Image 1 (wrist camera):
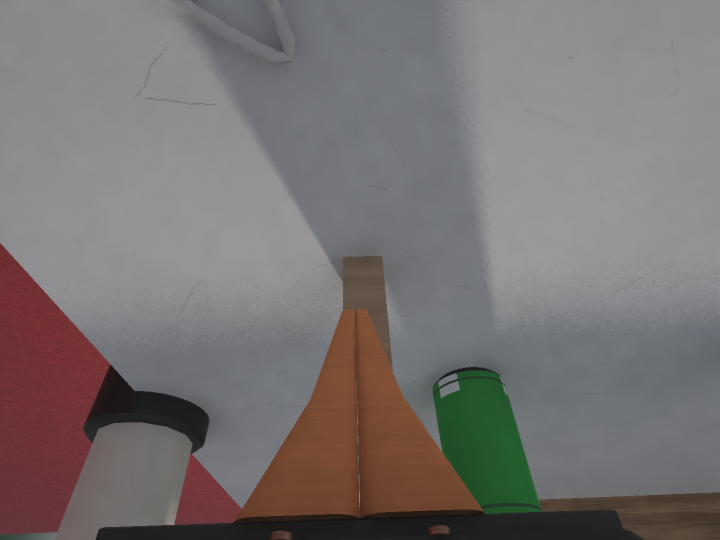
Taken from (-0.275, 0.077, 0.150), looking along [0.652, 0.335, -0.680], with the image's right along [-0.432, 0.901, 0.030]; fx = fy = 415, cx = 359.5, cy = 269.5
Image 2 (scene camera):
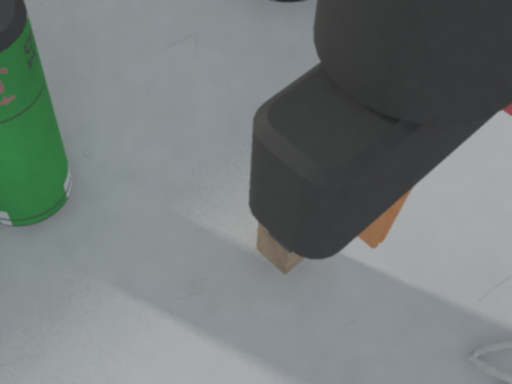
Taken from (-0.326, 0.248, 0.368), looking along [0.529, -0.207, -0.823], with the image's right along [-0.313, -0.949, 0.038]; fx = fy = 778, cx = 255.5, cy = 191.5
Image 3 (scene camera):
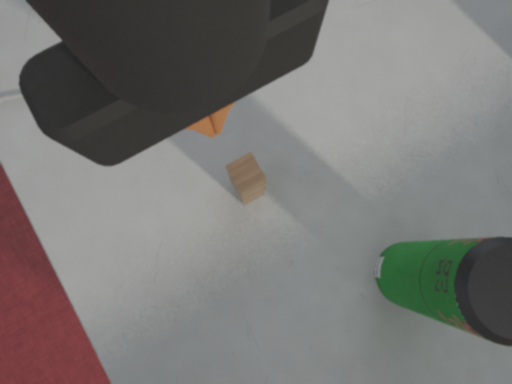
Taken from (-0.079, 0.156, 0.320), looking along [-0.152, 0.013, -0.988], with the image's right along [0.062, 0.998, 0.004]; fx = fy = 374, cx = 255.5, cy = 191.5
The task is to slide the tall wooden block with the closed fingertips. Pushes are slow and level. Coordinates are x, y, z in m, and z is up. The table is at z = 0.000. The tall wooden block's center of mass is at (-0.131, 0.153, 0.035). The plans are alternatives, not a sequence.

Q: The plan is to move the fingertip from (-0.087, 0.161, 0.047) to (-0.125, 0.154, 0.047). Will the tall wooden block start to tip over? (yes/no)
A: yes

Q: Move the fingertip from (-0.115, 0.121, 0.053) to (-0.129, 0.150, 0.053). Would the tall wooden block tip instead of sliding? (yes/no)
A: yes
